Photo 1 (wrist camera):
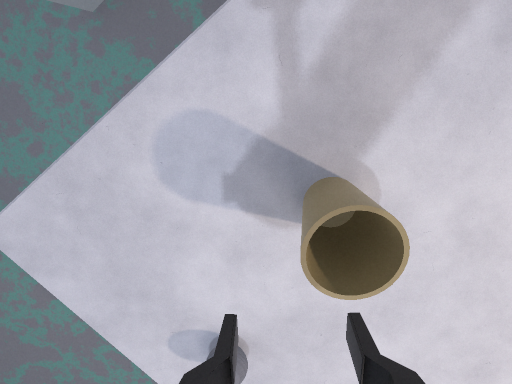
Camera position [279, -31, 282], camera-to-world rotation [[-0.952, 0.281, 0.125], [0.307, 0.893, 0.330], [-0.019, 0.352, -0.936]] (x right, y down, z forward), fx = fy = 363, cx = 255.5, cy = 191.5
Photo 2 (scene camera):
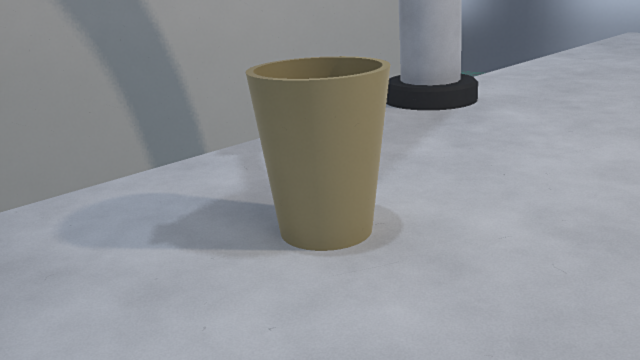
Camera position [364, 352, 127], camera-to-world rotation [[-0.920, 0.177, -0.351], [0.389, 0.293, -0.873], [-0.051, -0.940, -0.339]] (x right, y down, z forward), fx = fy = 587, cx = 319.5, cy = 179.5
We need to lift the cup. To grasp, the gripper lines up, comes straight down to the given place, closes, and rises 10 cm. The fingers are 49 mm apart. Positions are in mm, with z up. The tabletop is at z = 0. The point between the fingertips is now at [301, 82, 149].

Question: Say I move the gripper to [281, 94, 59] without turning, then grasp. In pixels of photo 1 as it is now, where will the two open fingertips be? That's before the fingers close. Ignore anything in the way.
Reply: [280, 241] and [351, 240]

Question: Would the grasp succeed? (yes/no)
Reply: yes

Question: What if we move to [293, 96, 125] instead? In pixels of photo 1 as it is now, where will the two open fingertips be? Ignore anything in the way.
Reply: [263, 311] and [357, 310]

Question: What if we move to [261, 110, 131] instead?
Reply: [331, 325] and [428, 323]

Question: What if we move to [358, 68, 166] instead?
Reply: [94, 361] and [211, 360]

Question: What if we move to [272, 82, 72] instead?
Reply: [288, 232] and [365, 230]
